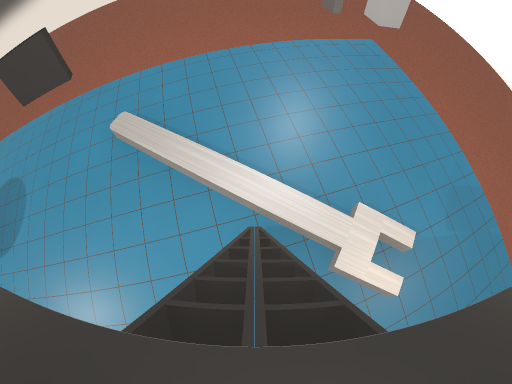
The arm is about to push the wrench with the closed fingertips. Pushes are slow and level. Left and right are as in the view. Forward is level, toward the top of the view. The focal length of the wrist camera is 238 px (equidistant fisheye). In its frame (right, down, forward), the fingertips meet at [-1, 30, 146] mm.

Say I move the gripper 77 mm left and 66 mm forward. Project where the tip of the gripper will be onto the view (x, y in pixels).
[155, 153]

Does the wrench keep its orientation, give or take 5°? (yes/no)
yes

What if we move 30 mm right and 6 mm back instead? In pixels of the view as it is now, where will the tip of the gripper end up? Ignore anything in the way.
[303, 248]

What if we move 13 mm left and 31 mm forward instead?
[236, 193]
